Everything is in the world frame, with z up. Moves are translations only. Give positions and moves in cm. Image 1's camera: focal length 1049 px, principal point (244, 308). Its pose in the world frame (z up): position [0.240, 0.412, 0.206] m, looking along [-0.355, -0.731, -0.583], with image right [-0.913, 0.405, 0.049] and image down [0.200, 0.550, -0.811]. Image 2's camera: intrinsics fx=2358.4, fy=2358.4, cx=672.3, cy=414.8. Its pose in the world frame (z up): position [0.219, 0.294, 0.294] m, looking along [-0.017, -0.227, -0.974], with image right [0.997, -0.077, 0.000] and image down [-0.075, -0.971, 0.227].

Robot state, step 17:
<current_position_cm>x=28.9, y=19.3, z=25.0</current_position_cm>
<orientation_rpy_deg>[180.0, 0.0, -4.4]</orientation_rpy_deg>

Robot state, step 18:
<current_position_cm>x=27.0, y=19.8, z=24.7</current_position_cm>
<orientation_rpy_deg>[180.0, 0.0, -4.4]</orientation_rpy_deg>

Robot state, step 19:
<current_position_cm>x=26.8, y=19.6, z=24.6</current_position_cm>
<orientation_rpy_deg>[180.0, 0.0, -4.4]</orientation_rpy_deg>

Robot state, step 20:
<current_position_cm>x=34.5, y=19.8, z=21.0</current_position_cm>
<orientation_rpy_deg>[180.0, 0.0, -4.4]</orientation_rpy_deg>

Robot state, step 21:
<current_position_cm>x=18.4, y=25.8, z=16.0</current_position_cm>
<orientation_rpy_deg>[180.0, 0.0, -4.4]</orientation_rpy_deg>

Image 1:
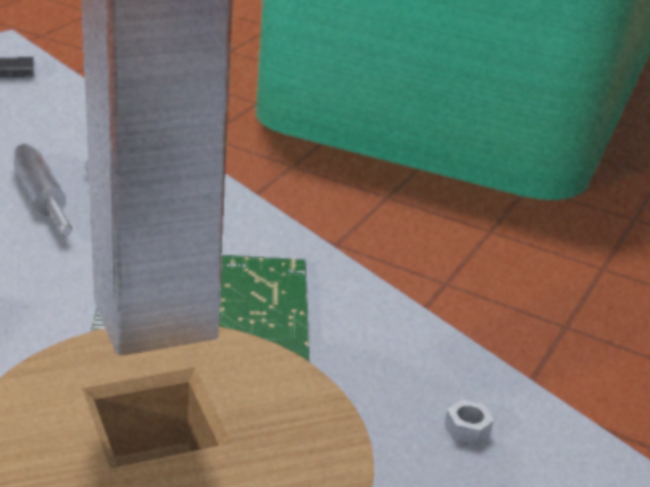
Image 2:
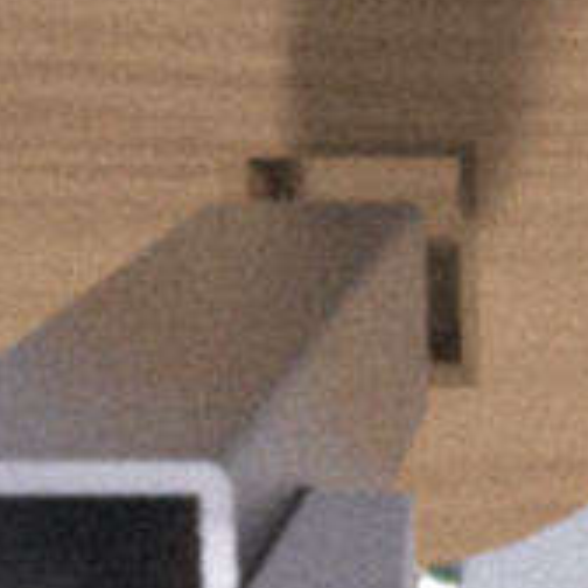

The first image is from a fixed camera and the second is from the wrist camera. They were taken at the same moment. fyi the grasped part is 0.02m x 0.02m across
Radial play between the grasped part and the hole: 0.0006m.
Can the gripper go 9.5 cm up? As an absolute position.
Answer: x=18.4, y=25.8, z=25.5
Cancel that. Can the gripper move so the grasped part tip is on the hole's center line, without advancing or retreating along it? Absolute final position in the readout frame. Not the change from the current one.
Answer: x=18.4, y=25.8, z=16.0
